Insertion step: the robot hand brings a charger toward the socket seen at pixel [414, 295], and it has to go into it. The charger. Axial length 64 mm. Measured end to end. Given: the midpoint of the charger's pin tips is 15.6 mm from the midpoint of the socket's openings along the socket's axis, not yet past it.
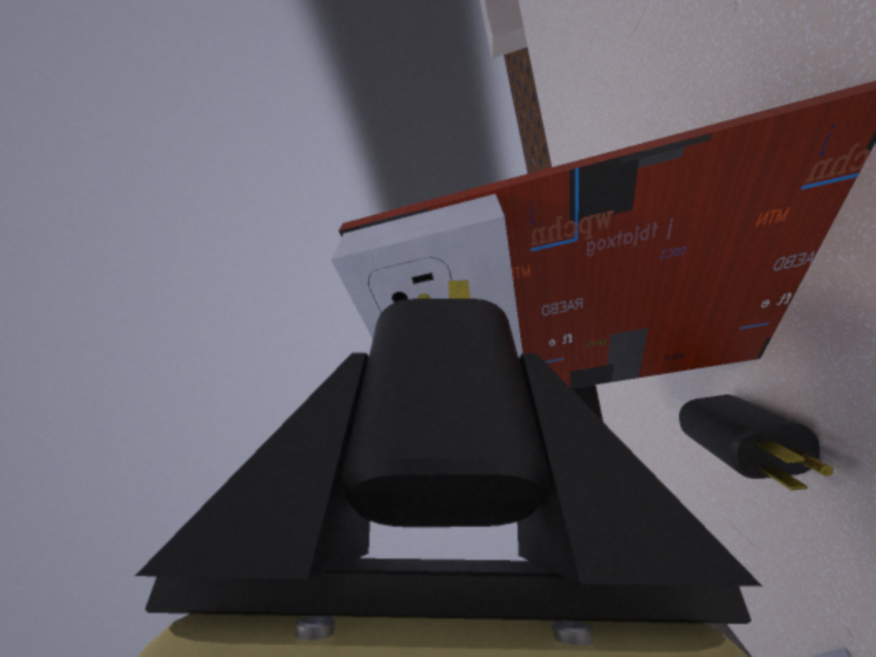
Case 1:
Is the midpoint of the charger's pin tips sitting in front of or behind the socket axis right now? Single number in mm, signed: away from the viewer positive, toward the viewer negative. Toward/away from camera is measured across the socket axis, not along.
-10
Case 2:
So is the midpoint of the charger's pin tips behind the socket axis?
no
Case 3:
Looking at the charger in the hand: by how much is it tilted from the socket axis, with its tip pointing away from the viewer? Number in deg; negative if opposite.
0.1
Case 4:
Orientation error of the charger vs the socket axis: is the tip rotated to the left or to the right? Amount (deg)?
left, 0.1°
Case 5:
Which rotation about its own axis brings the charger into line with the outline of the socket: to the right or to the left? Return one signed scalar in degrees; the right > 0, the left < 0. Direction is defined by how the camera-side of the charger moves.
-14.1
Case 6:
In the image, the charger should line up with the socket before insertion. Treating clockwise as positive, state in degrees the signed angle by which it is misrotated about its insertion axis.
+14.1°
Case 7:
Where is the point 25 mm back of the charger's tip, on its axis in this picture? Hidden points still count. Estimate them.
x=442, y=351
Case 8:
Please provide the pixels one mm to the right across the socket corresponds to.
2.6
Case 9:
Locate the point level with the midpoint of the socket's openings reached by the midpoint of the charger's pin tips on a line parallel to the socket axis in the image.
x=441, y=273
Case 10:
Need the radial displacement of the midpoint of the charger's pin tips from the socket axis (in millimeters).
14 mm
